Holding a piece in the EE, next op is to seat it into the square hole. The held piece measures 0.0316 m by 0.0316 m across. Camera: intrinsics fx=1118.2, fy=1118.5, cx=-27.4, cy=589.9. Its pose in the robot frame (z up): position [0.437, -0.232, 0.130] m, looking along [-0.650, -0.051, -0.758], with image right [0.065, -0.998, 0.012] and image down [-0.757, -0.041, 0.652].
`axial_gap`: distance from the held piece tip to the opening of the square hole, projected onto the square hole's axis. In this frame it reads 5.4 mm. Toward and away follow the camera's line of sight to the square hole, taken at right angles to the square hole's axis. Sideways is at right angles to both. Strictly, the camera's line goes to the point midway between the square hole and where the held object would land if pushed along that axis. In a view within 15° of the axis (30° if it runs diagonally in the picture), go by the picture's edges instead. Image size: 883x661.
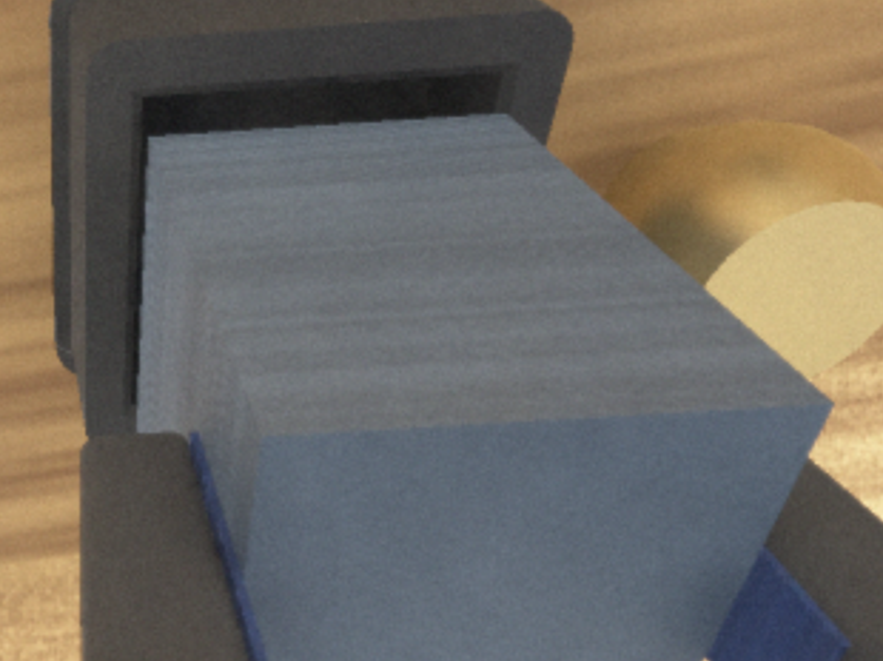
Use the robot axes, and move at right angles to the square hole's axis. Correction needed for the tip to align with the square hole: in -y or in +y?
-y
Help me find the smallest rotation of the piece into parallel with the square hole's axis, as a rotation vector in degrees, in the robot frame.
[0, 0, 0]
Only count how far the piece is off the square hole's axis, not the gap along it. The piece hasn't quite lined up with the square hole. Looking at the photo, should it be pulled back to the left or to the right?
It should be pulled back to the right.
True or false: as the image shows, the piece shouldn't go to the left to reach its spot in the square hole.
True
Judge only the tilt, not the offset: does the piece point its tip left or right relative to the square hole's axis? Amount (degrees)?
0°
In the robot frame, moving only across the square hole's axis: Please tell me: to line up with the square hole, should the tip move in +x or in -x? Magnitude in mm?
+x, 0.9 mm
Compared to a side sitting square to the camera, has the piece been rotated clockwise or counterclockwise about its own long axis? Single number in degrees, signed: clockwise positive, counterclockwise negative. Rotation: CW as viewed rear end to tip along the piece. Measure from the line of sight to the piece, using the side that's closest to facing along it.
31
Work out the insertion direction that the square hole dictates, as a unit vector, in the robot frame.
[0.00, 0.00, -1.00]
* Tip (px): (303, 290)
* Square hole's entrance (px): (301, 259)
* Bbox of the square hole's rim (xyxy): [132, 75, 507, 409]
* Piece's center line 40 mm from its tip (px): (435, 543)
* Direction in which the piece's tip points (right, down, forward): [-0.01, -0.65, 0.76]
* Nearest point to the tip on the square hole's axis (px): (314, 282)
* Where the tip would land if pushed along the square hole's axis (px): (290, 267)
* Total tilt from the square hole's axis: 0°
